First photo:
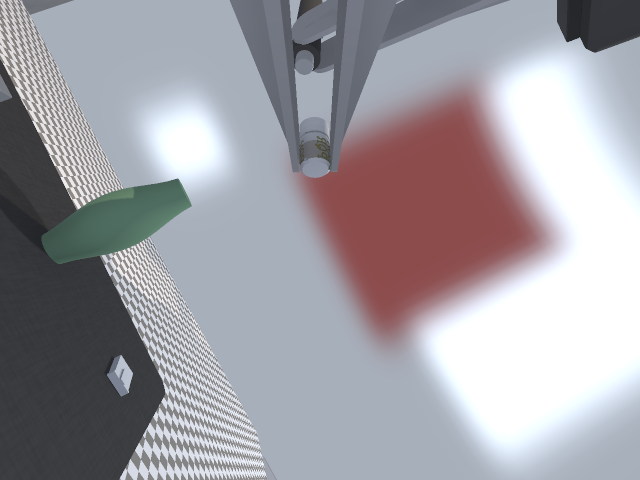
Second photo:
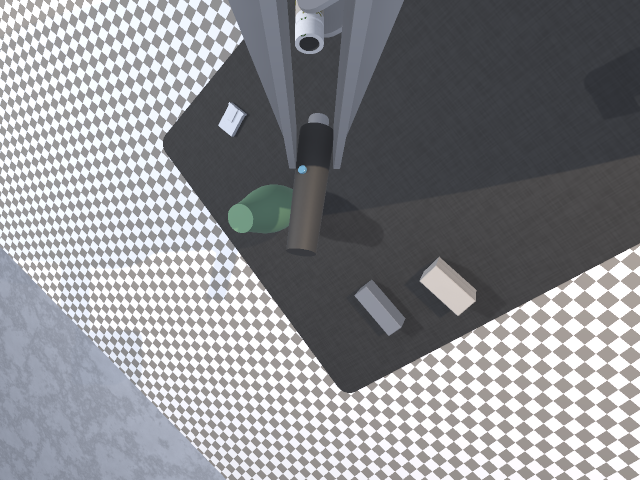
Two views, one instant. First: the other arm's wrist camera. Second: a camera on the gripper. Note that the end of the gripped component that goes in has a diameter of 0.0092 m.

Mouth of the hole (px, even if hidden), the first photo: (314, 127)
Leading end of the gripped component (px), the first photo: (304, 67)
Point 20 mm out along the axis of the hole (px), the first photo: (312, 96)
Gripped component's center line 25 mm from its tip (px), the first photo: (307, 38)
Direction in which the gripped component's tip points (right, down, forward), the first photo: [-0.06, 0.85, -0.53]
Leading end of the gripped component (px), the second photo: (319, 118)
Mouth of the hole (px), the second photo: (309, 44)
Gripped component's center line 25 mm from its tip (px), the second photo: (312, 169)
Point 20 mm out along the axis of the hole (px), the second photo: (308, 82)
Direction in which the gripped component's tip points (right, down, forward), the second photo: [0.12, -0.96, 0.25]
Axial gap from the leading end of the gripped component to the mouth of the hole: 37 mm
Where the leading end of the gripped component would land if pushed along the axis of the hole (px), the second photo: (319, 47)
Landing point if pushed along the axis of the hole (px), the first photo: (305, 122)

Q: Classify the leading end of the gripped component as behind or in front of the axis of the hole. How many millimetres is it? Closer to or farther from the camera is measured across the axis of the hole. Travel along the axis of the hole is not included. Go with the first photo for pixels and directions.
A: 3 mm in front

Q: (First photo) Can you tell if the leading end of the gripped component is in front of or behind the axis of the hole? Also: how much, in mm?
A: 3 mm in front

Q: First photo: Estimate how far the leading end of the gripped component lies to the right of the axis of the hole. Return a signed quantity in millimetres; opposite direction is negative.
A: -4

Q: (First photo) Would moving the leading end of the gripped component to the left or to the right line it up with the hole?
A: Right

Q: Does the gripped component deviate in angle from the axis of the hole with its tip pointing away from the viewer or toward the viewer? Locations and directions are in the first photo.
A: Toward

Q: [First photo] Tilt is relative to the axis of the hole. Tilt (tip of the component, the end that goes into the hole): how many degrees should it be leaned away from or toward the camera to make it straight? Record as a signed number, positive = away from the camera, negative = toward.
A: 5°

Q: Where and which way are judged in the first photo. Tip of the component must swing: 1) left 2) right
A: 2

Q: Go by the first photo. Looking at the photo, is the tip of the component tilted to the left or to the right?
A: To the left.

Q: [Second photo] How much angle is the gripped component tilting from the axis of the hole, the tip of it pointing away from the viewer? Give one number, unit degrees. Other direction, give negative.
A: 2

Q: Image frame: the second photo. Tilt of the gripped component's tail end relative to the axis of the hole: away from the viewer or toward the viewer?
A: Toward
